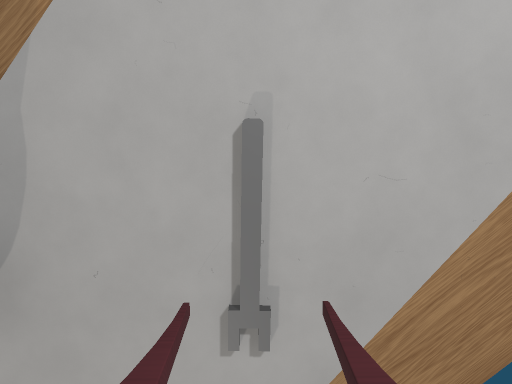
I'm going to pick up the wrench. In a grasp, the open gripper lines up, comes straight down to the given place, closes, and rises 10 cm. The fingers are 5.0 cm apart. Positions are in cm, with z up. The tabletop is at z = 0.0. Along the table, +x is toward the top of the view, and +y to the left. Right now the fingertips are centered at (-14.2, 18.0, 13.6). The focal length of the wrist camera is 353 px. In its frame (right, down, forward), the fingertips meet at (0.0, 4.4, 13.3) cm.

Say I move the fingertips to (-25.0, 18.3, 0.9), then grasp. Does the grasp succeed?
No.

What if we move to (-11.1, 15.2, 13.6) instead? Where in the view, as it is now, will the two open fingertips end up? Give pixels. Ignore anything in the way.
(263, 229) and (401, 228)

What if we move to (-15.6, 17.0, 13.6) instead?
(217, 342) and (347, 341)
